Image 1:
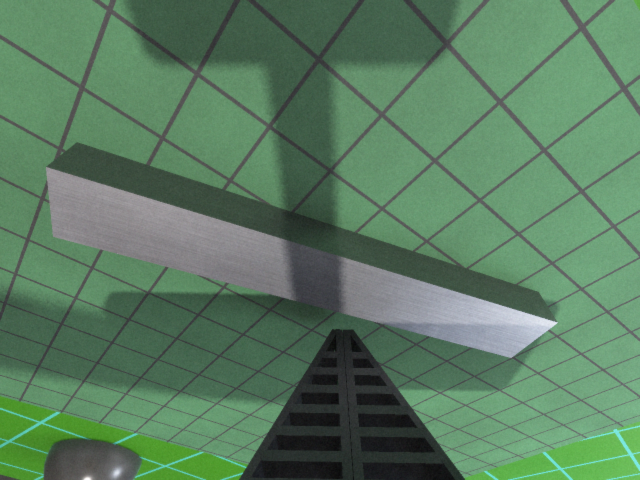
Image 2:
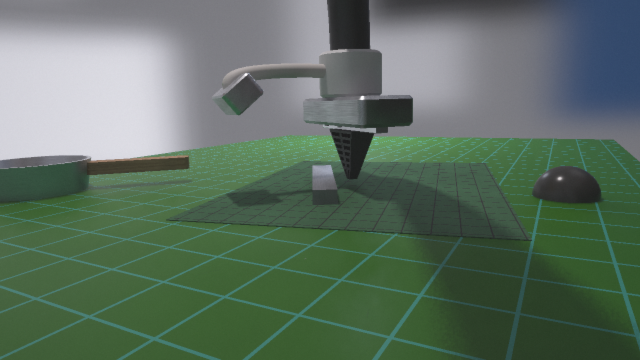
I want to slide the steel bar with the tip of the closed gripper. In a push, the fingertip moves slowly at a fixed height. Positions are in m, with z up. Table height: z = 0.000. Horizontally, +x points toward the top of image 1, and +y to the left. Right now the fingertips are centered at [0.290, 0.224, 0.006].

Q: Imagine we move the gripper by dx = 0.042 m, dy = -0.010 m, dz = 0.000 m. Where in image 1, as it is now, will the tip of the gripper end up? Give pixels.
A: [381, 253]

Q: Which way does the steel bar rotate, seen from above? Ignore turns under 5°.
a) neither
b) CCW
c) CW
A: b
